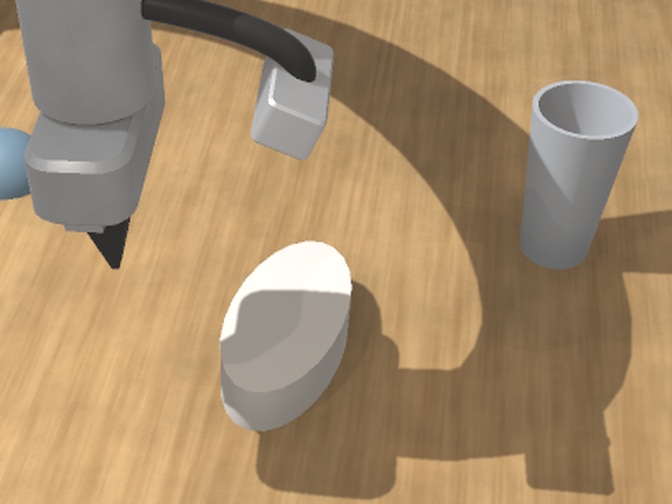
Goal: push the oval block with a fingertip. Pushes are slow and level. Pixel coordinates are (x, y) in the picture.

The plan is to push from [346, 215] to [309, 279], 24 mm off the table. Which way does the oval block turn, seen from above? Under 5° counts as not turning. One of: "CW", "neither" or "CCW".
neither
